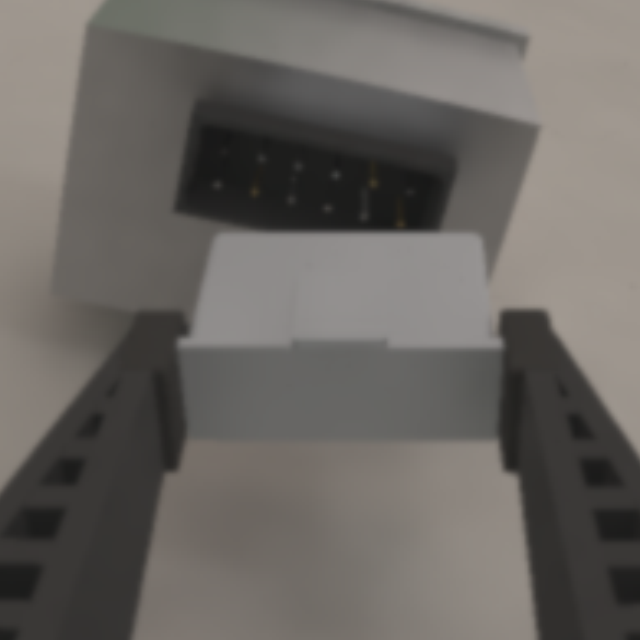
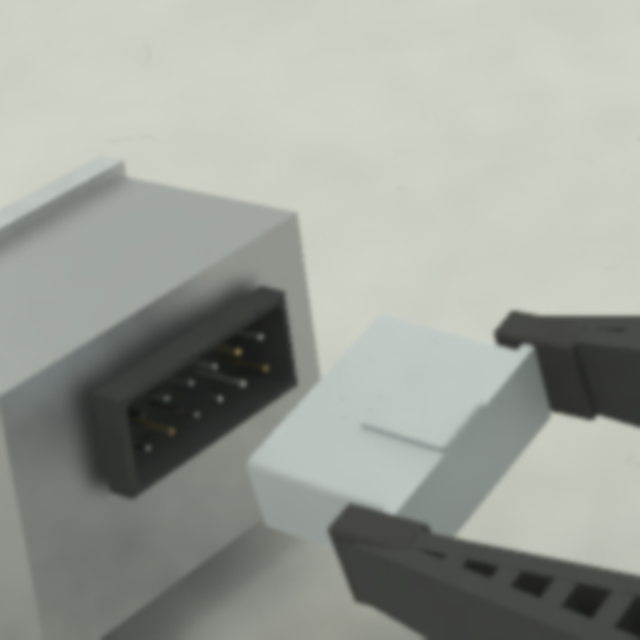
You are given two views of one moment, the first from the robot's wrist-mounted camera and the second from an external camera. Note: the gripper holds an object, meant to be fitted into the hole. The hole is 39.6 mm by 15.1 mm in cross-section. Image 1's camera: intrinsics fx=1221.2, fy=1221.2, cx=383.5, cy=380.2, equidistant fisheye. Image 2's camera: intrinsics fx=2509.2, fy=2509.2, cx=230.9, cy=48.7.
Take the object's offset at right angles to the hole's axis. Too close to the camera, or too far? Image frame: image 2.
Too far.
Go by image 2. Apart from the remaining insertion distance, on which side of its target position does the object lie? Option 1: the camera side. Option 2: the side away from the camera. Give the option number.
2
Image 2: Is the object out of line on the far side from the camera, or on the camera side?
On the far side from the camera, 8 mm.
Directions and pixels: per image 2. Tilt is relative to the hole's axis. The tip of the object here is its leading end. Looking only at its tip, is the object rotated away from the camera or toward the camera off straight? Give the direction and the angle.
Toward the camera, 2°
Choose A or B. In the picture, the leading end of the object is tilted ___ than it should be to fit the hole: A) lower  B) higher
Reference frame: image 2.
B
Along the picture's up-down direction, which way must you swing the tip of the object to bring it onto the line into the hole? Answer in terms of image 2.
Downward
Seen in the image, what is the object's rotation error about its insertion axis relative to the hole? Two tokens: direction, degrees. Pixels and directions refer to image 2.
anticlockwise 14
